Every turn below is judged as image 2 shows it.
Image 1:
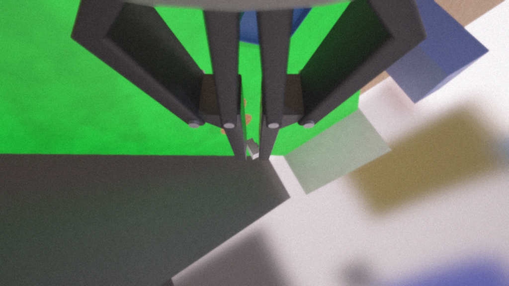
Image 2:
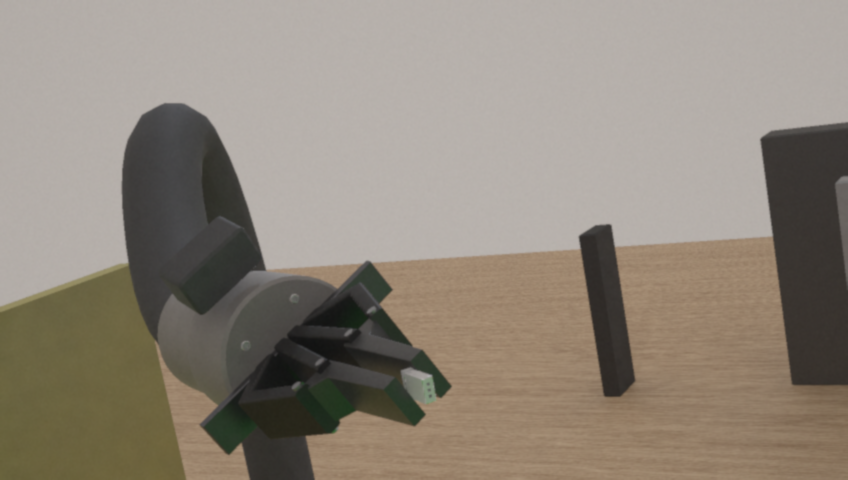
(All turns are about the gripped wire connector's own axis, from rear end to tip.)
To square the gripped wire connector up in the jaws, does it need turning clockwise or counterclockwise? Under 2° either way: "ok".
counterclockwise

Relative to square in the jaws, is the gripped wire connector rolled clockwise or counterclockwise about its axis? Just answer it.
clockwise

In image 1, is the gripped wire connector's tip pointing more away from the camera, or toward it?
away
